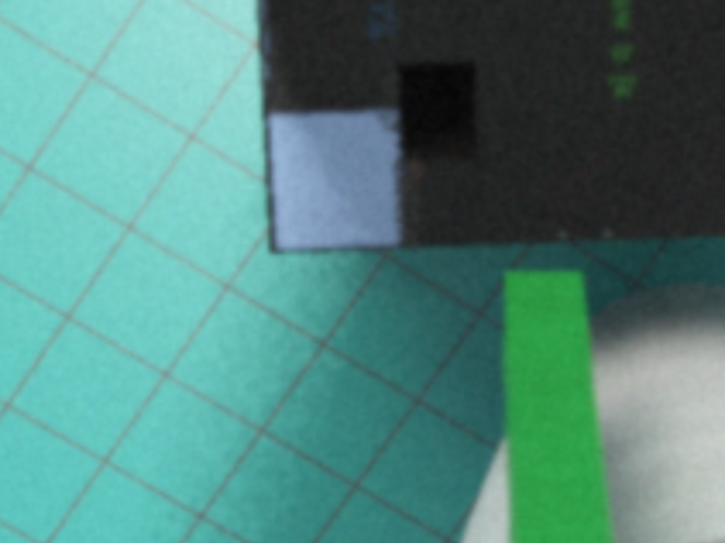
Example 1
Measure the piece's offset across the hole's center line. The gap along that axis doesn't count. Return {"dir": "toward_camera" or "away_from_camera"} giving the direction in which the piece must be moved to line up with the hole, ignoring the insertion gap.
{"dir": "toward_camera"}

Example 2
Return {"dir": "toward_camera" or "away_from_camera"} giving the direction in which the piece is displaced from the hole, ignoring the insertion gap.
{"dir": "away_from_camera"}

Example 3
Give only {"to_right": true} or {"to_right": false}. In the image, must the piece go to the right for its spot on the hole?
{"to_right": false}

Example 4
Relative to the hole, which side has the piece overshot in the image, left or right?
Right

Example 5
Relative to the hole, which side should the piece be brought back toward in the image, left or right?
Left

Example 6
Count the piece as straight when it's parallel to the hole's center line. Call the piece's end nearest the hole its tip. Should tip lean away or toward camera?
away

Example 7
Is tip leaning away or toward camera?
toward
